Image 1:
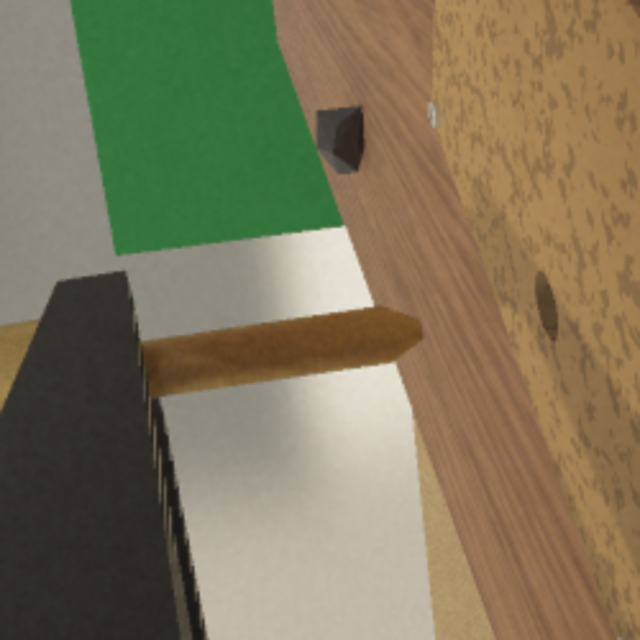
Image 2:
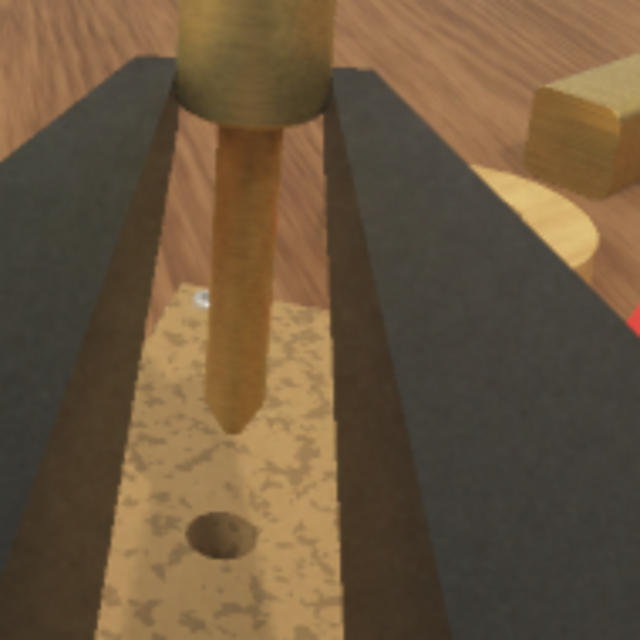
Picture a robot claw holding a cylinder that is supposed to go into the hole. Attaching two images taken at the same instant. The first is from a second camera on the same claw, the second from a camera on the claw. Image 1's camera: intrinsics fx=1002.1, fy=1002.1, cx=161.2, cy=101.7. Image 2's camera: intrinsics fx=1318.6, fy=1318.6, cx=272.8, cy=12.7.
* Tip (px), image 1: (421, 329)
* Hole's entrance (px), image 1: (546, 305)
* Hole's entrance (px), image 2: (221, 535)
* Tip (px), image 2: (232, 429)
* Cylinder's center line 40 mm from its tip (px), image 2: (254, 71)
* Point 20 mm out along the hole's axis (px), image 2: (237, 375)
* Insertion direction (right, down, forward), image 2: [-0.09, 0.95, 0.28]
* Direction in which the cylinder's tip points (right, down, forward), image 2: [-0.06, 0.96, 0.29]
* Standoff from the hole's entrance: 14.3 mm
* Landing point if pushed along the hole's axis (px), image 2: (221, 543)
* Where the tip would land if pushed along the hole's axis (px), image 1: (550, 313)

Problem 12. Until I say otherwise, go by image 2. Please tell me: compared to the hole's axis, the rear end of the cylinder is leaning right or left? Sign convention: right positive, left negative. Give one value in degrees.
-1.8

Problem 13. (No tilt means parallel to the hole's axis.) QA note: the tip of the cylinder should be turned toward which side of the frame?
Left

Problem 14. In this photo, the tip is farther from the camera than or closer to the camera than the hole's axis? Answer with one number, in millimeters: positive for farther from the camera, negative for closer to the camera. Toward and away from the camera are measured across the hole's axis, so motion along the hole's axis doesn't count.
-1.3

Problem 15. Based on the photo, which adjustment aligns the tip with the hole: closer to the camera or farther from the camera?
Farther

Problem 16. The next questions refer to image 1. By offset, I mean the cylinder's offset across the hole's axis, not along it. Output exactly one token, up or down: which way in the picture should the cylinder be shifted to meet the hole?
up

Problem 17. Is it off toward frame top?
No

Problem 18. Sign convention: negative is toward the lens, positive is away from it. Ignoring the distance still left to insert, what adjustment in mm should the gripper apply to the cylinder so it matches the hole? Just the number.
1.0
